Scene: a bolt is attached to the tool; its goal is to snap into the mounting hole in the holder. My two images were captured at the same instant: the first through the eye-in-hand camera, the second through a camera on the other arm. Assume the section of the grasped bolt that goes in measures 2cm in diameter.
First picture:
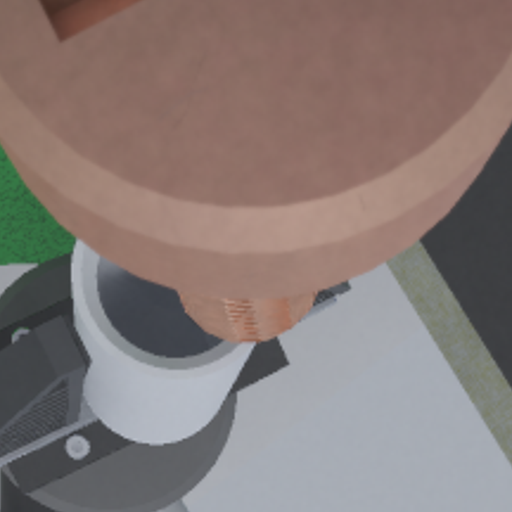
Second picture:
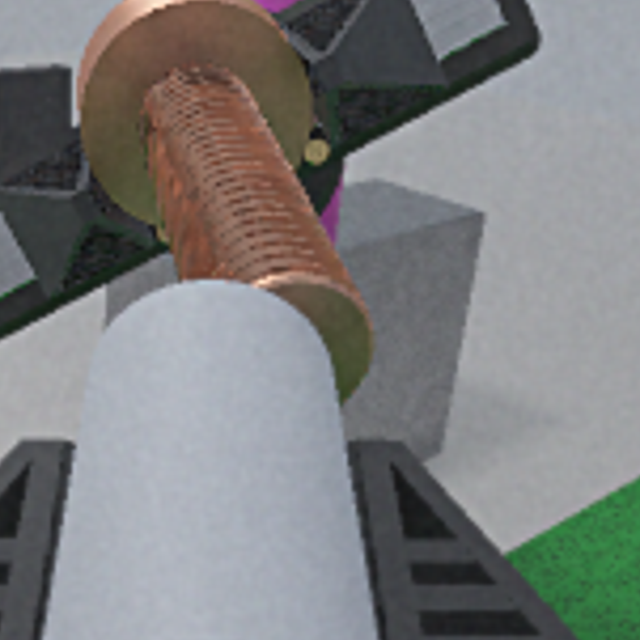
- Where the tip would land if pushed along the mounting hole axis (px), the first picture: (245, 273)
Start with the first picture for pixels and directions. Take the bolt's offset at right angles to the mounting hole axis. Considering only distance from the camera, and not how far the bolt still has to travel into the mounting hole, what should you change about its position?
Move it closer to the camera
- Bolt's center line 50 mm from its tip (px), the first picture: (247, 140)
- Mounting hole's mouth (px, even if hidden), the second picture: (210, 391)
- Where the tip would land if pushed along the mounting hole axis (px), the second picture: (292, 363)
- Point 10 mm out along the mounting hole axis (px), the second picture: (210, 346)
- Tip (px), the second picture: (291, 356)
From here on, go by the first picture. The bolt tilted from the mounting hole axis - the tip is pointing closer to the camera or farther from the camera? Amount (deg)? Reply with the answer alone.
Farther, 6 deg
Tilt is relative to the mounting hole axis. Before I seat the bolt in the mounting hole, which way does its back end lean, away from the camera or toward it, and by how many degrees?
Toward the camera, by 6 degrees.
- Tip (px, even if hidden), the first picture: (247, 270)
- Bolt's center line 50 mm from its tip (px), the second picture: (221, 181)
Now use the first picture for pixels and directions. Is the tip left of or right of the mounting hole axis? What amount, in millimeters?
Right, 9 mm
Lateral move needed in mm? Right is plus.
-9 mm
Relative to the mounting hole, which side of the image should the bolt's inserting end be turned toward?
Left
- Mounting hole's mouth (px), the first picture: (174, 276)
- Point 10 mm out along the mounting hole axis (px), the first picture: (180, 252)
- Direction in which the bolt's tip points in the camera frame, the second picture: [0.15, 0.59, -0.79]
